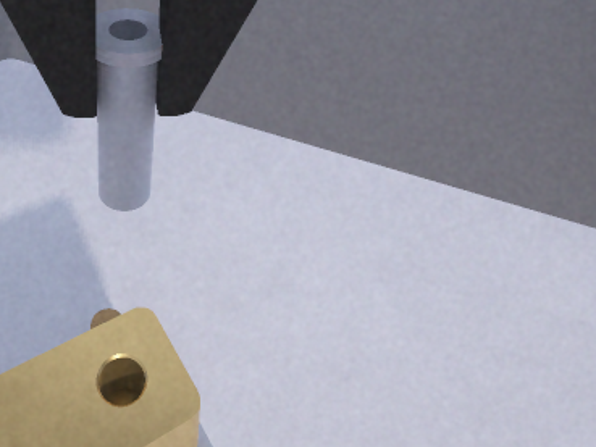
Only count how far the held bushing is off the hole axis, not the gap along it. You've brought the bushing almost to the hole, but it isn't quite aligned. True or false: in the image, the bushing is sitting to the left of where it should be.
False

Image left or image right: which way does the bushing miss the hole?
Image right

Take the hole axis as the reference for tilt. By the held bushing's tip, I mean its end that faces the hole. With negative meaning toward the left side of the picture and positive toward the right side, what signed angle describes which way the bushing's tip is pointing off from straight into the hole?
-3°

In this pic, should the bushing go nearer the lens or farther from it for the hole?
Nearer
